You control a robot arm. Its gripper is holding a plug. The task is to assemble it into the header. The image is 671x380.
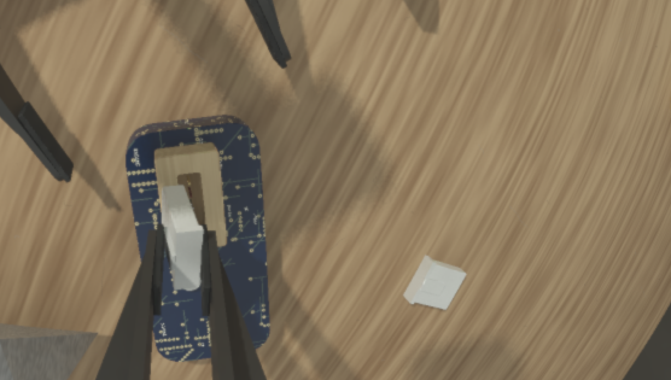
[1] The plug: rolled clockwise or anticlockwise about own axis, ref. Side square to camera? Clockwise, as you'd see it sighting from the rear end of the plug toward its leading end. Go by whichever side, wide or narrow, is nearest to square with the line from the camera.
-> clockwise

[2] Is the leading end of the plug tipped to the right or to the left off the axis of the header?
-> left

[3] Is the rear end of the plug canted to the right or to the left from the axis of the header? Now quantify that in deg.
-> 5° right

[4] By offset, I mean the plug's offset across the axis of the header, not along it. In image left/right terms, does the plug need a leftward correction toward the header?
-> No

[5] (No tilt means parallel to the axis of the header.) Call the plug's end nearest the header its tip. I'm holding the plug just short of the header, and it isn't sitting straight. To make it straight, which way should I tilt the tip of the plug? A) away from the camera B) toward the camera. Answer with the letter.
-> A

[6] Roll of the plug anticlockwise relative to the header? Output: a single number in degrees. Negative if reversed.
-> -7
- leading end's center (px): [172, 211]
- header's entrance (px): [192, 204]
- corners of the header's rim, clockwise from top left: [176, 174], [200, 171], [206, 231], [184, 234]
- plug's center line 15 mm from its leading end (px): [182, 242]
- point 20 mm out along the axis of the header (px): [198, 230]
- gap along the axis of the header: 2.9 mm
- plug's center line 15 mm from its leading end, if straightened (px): [174, 231]
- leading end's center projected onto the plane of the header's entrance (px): [171, 208]
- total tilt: 17°
